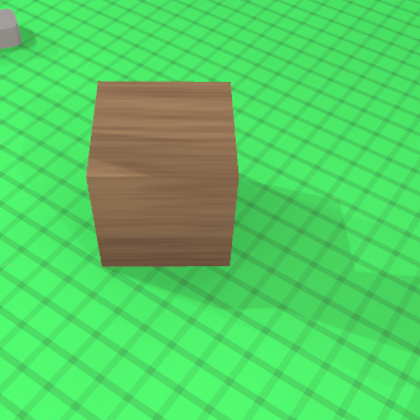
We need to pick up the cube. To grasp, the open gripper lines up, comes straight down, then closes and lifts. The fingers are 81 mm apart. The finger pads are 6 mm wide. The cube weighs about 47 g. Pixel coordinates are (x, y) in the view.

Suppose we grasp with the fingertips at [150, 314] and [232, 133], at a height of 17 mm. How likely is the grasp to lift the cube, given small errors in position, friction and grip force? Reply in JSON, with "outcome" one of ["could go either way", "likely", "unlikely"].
{"outcome": "could go either way"}
